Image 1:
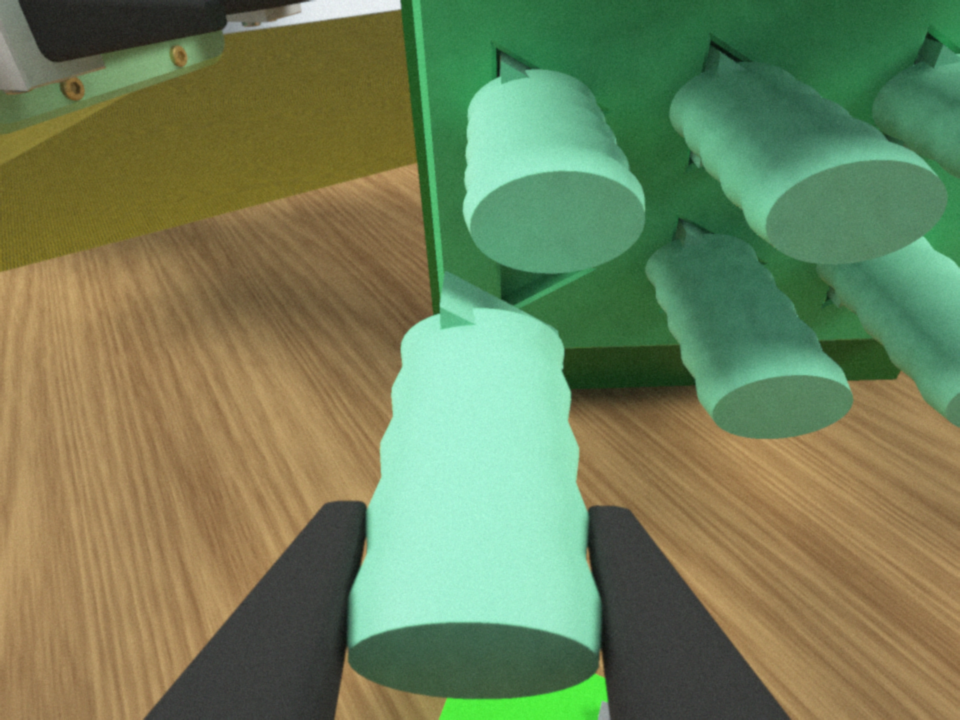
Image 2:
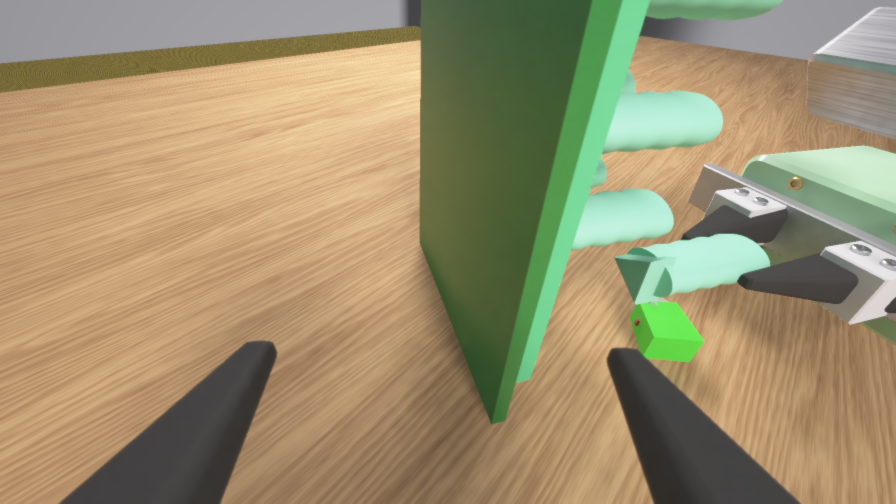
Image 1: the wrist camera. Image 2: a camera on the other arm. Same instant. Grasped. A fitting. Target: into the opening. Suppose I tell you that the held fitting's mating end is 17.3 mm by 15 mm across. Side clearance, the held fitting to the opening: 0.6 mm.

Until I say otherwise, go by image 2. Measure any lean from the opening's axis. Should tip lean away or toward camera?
toward

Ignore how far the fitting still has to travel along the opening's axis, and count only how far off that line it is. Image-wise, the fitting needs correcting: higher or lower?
Lower

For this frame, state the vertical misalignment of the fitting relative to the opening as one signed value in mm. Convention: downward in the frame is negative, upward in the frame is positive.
+1 mm

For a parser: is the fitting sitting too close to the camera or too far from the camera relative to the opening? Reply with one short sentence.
It is too close to the camera.

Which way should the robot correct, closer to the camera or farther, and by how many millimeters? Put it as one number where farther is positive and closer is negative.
+14 mm

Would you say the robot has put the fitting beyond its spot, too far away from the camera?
No
